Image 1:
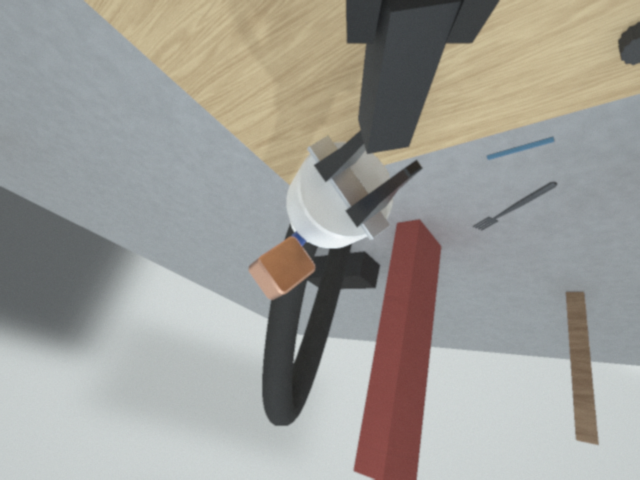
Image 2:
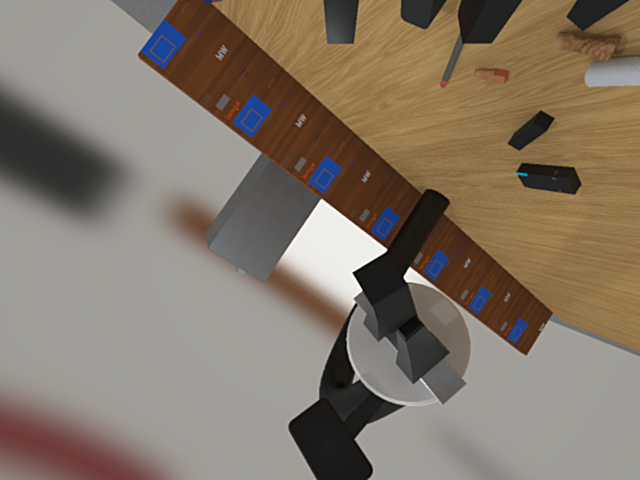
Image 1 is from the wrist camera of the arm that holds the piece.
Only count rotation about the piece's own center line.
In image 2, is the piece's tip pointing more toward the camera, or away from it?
toward
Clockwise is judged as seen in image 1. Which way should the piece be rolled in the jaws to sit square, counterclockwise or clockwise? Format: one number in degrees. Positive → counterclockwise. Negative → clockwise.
-9.9
